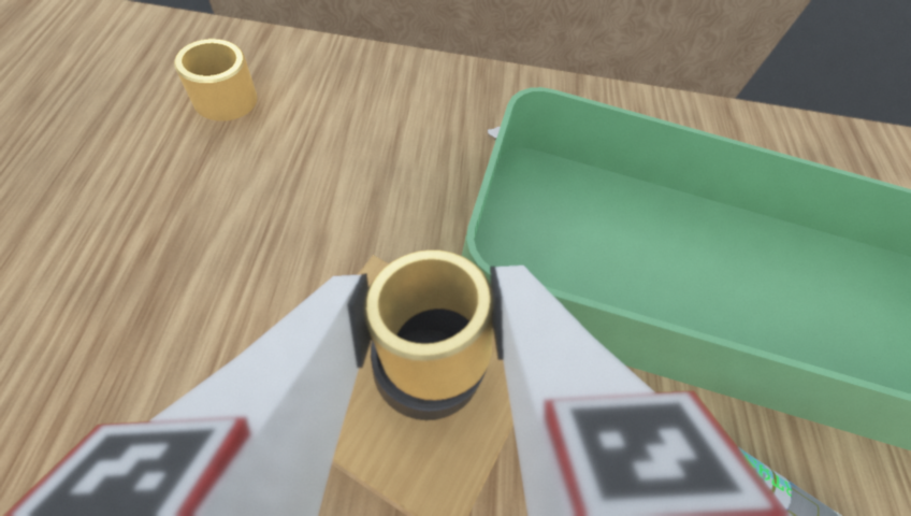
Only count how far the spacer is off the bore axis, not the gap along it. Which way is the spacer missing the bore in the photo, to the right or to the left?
It's missing it to the right.
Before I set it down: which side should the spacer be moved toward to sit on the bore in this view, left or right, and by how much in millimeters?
Left, 1.4 millimeters
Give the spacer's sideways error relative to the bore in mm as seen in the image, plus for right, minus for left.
+1.4 mm
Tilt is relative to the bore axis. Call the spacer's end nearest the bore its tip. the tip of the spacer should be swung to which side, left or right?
left
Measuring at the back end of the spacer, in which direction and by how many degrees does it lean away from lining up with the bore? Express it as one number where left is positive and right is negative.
+9.8°
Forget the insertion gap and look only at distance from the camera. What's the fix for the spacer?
Move it away from the camera.
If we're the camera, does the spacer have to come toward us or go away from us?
away from us
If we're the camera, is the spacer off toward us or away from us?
toward us
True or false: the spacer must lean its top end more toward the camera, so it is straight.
True
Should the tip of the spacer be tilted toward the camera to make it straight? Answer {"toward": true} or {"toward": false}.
{"toward": false}
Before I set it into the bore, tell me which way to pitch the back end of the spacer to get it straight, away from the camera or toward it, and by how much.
Toward the camera by 6.0°
